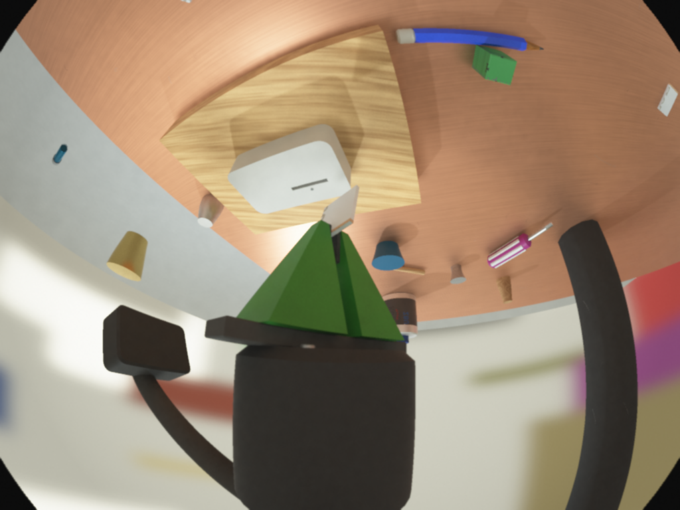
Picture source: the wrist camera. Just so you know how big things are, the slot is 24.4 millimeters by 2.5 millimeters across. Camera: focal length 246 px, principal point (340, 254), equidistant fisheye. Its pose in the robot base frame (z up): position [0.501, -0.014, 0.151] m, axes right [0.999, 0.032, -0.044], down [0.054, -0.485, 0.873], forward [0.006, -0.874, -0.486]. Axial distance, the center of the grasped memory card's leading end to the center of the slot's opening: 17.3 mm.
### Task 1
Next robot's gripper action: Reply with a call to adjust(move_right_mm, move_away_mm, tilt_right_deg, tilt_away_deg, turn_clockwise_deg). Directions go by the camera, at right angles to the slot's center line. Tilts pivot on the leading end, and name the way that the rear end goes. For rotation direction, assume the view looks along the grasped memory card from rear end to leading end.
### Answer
adjust(-19.3, 10.1, 8, 15, 25)
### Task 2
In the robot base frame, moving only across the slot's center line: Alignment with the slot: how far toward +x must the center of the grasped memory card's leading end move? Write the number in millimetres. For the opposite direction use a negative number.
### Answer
-20.2
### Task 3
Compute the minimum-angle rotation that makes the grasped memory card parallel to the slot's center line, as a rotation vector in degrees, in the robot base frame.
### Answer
[16, 6, 0]
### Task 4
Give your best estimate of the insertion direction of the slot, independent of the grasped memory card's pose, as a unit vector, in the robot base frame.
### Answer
[0.00, 0.00, -1.00]
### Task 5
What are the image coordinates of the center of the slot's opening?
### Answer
(309, 184)
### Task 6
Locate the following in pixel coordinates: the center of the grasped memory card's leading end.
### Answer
(341, 197)
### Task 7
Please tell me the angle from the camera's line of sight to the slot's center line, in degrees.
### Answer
45
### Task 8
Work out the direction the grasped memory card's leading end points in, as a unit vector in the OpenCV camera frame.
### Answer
[0.14, -0.69, 0.71]
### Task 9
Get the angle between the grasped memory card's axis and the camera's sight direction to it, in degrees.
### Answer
32
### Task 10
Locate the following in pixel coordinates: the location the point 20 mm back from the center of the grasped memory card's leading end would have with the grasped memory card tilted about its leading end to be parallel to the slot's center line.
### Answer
(339, 227)
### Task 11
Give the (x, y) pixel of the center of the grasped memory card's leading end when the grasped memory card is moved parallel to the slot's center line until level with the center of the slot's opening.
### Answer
(342, 176)
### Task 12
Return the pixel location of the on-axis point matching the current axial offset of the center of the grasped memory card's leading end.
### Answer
(305, 205)
